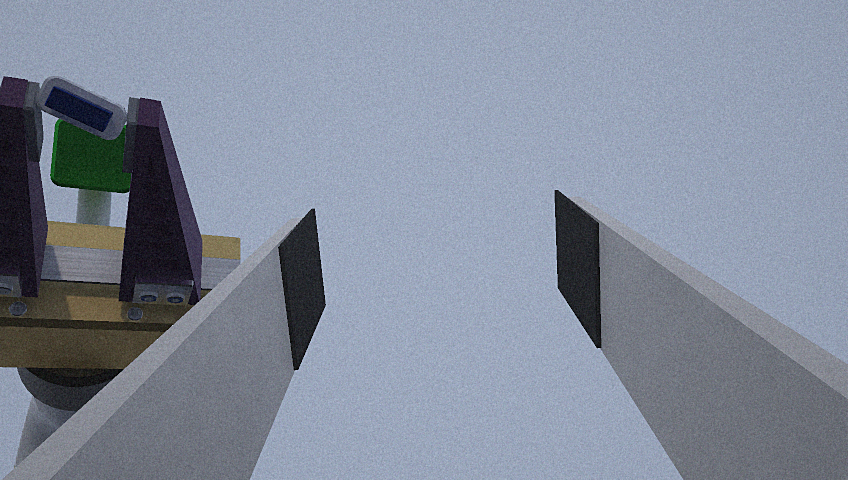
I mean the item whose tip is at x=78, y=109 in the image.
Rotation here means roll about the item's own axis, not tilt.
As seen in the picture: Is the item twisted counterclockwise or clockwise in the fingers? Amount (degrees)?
19° clockwise
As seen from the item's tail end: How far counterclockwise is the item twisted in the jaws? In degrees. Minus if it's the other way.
19
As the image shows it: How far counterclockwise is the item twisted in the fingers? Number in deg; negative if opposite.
-19
